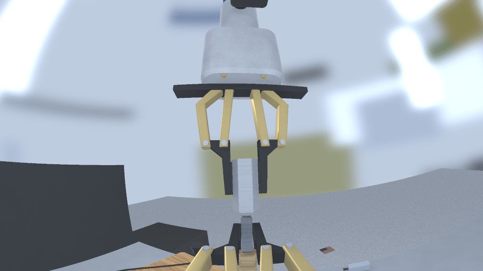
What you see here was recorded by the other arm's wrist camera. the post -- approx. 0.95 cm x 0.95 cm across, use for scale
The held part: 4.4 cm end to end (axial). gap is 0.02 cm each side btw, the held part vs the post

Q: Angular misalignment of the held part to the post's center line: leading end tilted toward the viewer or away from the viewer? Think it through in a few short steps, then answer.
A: If it were straight, the held part would be seen about 74° from end-on
It's seen about 80° from end-on
Its tail end leans 80 - 74 = 6° away from the viewer, so its leading end points toward the viewer
So: Toward
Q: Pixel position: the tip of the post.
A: (246, 216)
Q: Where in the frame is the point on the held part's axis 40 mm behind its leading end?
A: (244, 164)
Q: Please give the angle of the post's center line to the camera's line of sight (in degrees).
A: 72°
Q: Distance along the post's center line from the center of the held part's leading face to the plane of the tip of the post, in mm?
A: 5.4 mm
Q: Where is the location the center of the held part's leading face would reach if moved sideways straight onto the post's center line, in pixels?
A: (246, 210)
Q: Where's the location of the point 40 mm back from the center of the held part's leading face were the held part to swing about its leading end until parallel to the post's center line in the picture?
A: (245, 163)
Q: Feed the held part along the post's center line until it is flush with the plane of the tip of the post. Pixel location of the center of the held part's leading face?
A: (246, 217)
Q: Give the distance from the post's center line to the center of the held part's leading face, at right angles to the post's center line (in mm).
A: 1.5 mm
